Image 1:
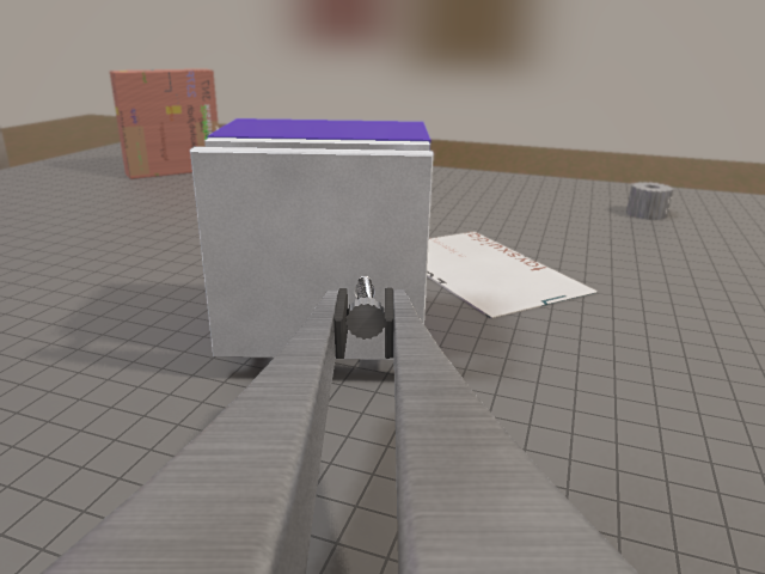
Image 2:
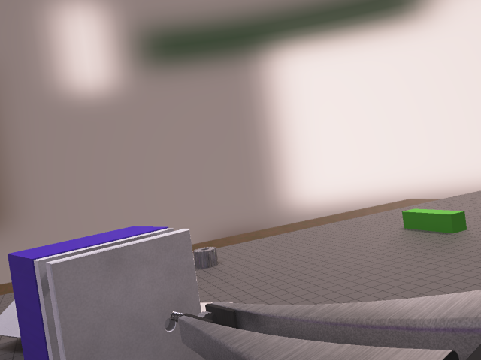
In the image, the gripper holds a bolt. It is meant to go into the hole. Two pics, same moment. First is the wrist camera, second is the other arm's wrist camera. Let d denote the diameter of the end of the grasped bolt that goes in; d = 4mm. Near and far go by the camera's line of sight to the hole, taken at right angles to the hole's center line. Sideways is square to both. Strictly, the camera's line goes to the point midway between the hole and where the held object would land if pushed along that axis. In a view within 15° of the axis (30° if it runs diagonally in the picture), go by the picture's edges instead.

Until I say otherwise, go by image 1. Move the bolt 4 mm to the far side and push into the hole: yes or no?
No. Tilt the bolt's back end 3° left, pivoting on its tip. Then make that move, and push it straight in.
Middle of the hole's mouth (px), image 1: [364, 291]
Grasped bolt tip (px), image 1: [364, 282]
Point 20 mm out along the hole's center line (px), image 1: [362, 323]
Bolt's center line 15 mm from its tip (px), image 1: [365, 305]
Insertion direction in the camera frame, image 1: [0.02, -0.40, 0.91]
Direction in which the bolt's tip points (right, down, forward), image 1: [-0.03, -0.41, 0.91]
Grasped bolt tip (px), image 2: [173, 316]
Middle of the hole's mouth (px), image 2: [170, 324]
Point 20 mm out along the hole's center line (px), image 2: [197, 333]
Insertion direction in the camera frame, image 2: [-0.66, 0.07, 0.74]
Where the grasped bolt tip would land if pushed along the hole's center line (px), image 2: [168, 314]
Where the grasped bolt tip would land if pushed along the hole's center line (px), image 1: [365, 277]
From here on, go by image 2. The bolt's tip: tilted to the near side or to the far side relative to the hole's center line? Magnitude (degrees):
Hard to tell from this view: somewhere between 12° to the near side and 15° to the far side. A closer look or another angle would help.
